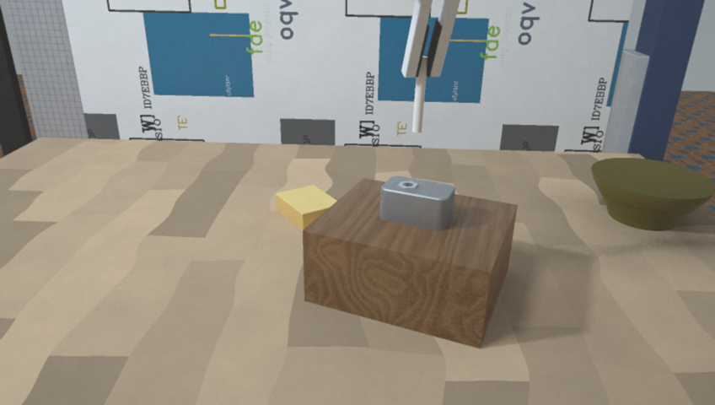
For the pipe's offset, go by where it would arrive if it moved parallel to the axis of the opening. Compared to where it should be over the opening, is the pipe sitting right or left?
right
